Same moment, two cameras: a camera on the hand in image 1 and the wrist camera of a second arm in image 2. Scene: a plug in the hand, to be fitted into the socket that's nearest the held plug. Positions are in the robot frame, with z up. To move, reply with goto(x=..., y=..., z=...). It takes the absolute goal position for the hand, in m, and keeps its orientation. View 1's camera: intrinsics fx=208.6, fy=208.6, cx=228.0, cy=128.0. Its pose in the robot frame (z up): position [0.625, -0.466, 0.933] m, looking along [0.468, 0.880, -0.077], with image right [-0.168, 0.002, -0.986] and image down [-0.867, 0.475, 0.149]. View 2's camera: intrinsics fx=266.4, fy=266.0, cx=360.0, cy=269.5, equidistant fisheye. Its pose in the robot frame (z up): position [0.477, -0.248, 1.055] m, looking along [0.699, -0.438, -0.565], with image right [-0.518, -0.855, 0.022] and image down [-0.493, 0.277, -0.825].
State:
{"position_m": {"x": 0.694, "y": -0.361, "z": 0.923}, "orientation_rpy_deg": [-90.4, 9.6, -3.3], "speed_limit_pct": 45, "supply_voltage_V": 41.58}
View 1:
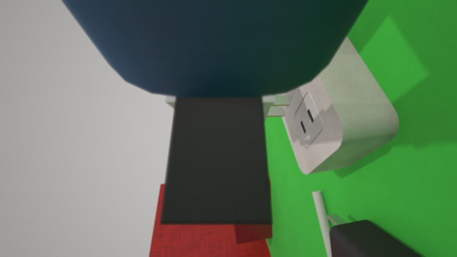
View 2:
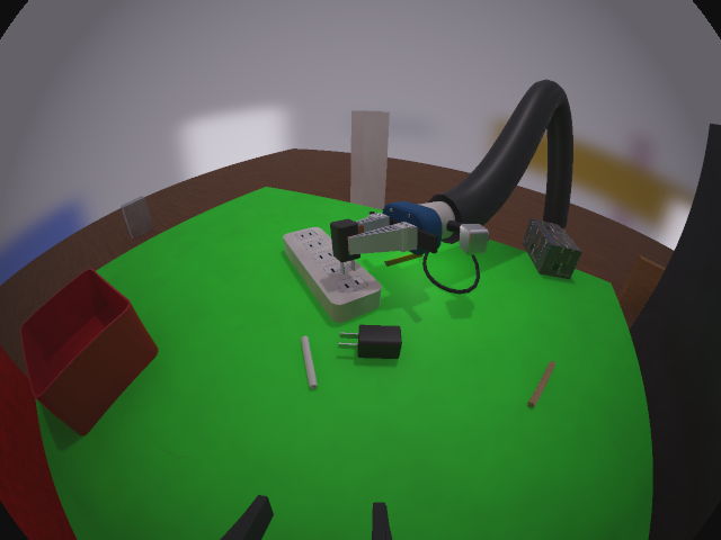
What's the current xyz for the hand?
{"x": 0.694, "y": -0.361, "z": 0.923}
